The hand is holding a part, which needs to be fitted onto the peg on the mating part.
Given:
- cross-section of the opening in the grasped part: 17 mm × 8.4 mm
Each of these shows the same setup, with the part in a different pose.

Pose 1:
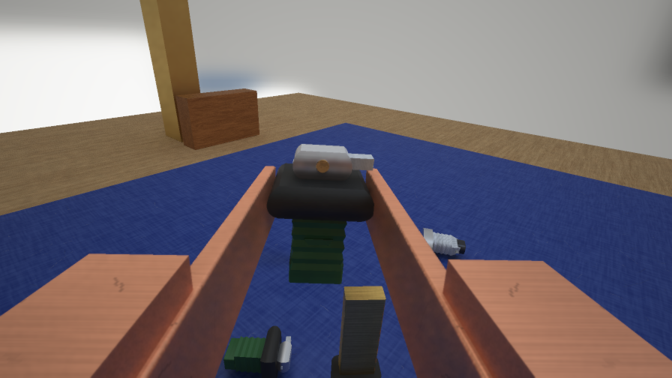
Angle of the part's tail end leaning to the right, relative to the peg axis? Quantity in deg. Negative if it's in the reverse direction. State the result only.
1

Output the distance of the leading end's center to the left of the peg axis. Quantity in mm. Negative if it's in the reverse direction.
21

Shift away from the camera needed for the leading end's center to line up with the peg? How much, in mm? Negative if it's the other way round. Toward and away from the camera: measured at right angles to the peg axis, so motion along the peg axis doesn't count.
-8

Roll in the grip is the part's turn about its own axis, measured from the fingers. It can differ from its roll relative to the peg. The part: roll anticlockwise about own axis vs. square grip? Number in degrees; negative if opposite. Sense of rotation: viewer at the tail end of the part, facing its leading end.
1

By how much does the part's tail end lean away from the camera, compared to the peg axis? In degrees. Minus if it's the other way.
4
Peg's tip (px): (364, 292)
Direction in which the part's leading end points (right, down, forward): [-0.07, 0.93, 0.37]

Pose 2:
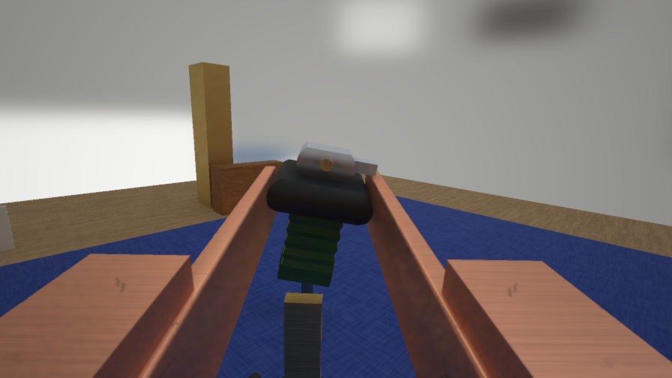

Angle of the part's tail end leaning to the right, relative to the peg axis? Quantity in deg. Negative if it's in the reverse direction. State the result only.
9

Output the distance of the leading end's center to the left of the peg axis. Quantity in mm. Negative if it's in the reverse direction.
0

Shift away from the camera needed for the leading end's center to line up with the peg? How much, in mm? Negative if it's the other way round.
-2

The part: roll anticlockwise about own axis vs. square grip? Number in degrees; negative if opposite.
-1

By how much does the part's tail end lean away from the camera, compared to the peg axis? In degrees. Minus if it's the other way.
-7
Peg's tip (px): (303, 298)
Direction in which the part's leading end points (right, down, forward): [-0.19, 0.92, 0.34]

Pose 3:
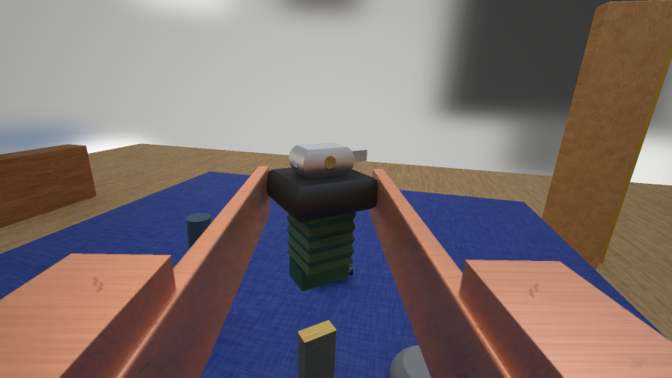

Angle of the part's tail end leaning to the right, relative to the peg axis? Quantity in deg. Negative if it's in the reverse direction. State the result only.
0

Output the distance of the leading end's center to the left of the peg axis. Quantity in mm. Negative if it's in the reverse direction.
0

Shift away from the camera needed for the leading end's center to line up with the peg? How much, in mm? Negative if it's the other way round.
0

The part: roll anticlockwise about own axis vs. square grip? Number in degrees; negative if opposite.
28

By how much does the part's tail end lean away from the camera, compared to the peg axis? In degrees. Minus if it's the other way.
0
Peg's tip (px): (317, 330)
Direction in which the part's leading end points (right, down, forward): [-0.03, 0.95, 0.31]

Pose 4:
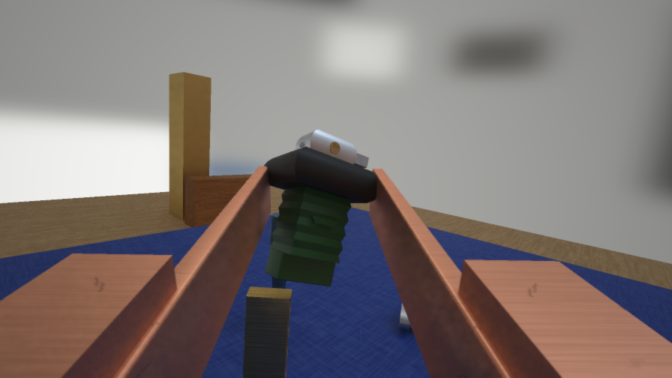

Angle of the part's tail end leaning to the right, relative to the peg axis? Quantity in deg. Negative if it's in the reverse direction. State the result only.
9

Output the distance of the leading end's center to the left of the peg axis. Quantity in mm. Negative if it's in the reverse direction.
-10

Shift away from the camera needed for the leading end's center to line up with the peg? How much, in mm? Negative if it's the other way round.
2

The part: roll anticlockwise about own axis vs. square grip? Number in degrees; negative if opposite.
29

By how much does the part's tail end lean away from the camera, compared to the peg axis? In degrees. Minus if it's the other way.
18
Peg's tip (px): (269, 292)
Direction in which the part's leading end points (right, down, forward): [-0.21, 0.97, -0.16]

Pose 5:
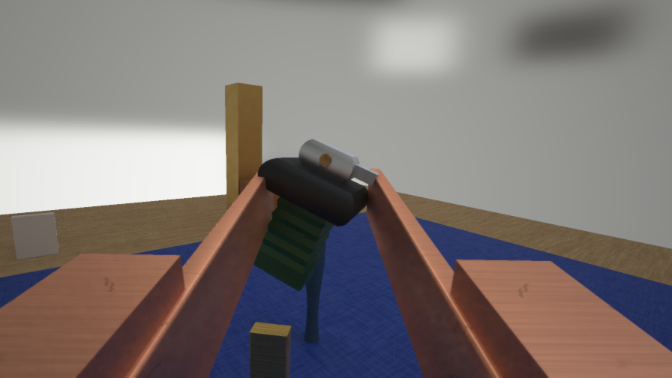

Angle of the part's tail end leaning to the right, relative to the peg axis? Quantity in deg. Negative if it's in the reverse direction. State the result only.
20

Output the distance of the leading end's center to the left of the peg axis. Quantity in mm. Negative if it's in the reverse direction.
-4

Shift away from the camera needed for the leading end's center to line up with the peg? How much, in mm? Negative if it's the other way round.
1

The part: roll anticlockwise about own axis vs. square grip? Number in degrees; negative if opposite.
-19

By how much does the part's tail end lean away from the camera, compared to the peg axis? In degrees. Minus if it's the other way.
-7
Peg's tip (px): (270, 329)
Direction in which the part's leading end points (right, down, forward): [-0.39, 0.89, 0.22]
